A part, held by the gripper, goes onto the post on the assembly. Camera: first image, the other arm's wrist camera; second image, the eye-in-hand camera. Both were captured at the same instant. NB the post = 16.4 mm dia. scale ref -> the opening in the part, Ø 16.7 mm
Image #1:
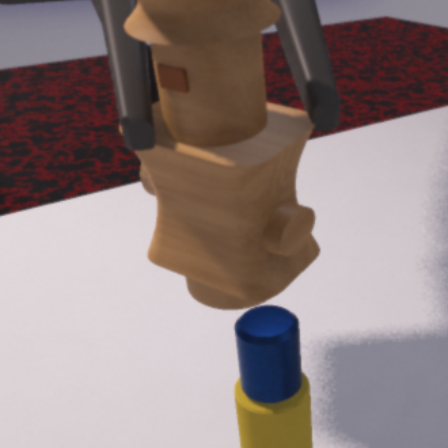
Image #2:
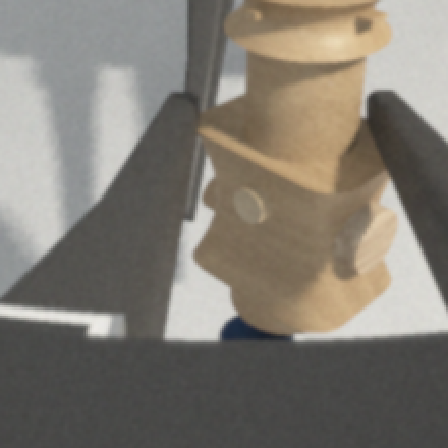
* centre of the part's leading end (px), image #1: [236, 278]
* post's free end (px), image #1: [266, 320]
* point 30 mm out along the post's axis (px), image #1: [257, 214]
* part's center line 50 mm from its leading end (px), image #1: [210, 78]
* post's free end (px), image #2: [256, 332]
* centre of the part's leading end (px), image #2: [288, 296]
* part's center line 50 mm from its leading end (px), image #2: [304, 88]
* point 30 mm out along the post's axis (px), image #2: [259, 235]
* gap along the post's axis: 12.9 mm
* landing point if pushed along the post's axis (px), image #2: [285, 335]
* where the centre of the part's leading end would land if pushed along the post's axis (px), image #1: [241, 321]

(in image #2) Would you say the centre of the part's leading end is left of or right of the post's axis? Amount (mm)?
right, 6.3 mm

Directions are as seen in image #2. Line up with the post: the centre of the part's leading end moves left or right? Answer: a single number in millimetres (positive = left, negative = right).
6.3

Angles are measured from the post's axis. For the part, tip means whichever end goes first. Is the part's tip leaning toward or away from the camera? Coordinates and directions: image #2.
It's leaning toward the camera.
